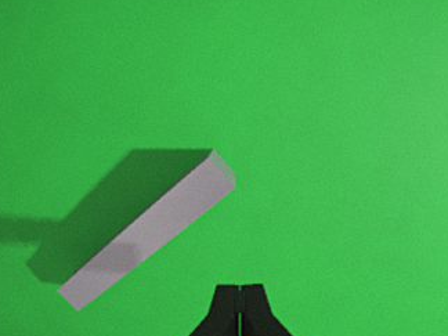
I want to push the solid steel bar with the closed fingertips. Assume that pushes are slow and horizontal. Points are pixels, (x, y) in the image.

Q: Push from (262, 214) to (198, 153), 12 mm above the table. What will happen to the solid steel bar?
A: It slides, and turns counterclockwise by about 25° (seen from above).
